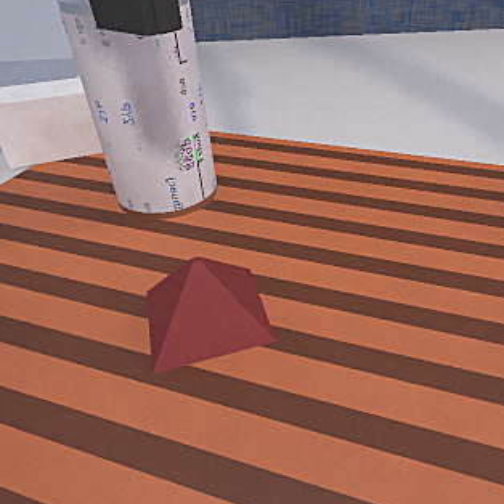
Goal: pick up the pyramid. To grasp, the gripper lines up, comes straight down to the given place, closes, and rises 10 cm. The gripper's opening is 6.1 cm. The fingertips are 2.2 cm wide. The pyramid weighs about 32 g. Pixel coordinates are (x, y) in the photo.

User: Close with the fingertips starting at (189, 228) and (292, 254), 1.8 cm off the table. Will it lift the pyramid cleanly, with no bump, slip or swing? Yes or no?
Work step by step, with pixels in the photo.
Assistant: Way in: clear.
Between the pads: nothing. They close 0.8 cm short of it.
Answer: No
